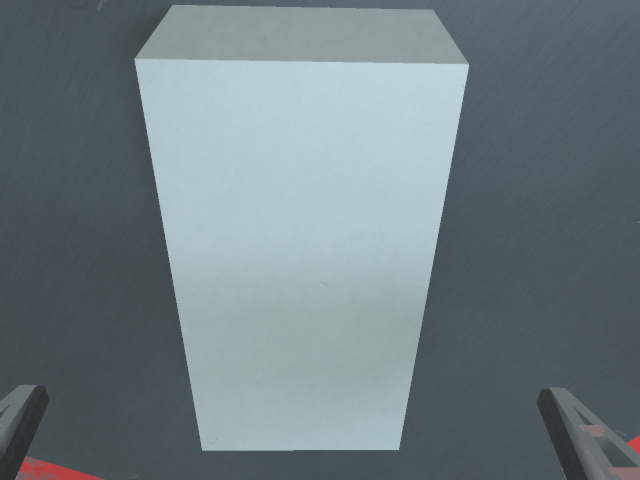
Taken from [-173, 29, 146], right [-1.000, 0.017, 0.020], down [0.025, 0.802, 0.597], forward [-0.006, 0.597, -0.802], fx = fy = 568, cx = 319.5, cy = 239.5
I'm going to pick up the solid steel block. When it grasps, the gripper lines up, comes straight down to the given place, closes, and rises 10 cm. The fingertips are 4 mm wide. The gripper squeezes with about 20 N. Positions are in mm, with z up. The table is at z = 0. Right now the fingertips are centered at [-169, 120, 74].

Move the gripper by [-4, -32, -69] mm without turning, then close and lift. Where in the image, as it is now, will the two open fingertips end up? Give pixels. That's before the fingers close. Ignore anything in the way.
[123, 93] and [491, 102]

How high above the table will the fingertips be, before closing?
5 mm

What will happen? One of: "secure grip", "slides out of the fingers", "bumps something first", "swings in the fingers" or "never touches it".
swings in the fingers

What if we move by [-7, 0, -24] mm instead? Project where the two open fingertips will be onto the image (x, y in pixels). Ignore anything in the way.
[115, 306] and [533, 310]

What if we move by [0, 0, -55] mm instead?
[122, 226] and [472, 231]
